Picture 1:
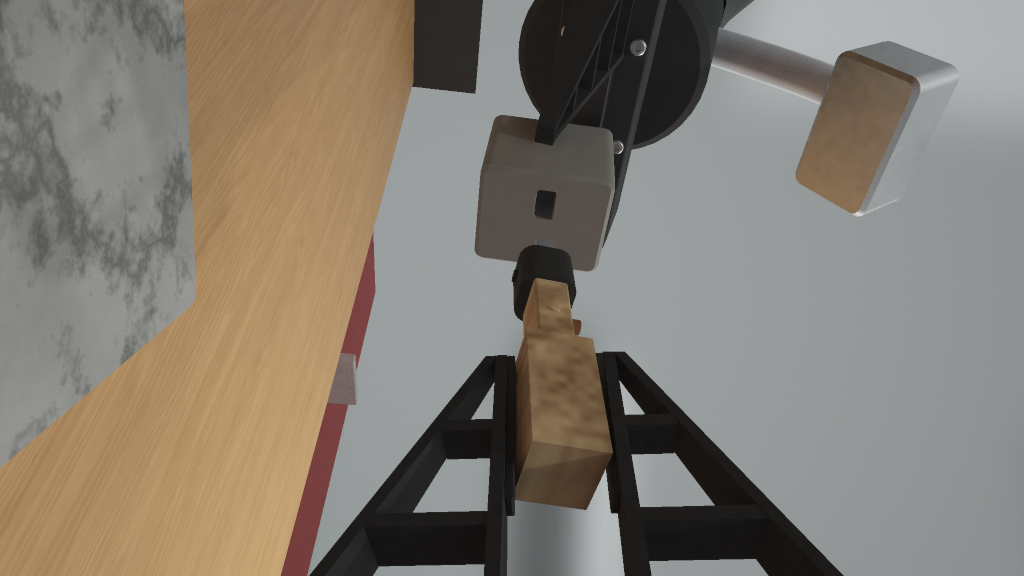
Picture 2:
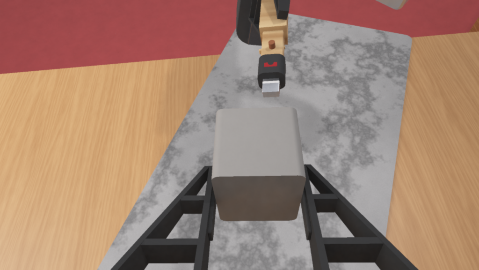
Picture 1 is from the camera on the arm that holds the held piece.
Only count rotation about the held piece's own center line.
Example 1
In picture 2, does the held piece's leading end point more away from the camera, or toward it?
Toward
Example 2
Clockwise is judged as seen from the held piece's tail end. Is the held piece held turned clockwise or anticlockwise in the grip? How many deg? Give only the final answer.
Clockwise, 17 degrees
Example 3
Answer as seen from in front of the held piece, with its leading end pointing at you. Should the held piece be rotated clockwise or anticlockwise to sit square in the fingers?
Clockwise
